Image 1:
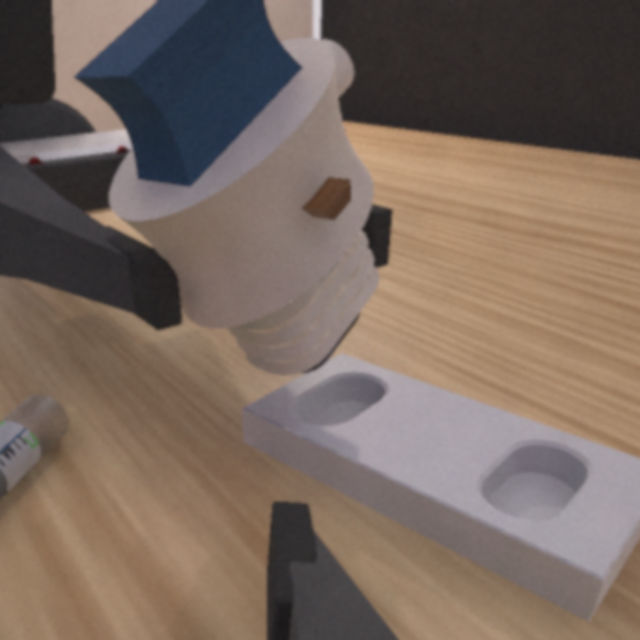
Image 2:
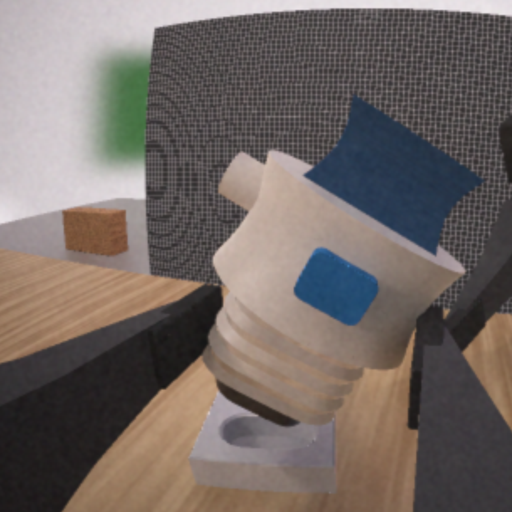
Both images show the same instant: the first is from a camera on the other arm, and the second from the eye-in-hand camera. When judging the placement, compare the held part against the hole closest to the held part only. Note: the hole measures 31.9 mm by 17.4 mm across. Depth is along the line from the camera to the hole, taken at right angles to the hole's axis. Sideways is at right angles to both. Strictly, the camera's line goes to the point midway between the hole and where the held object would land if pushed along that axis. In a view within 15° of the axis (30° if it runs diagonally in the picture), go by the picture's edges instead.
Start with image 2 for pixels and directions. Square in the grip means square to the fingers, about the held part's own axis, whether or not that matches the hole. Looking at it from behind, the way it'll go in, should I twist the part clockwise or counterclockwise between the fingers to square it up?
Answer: clockwise
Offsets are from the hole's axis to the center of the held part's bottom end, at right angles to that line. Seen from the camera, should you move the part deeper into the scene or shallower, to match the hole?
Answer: Deeper
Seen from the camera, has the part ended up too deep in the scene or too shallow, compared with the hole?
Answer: Too shallow
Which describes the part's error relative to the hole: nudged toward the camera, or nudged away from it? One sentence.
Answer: It's nudged toward the camera.
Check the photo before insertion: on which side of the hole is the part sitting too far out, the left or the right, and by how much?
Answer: The left, 1.7 mm
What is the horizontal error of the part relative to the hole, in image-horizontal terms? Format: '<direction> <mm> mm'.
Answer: left 1.7 mm
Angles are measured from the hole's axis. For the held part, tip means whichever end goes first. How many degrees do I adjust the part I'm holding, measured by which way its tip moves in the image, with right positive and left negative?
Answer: 28°
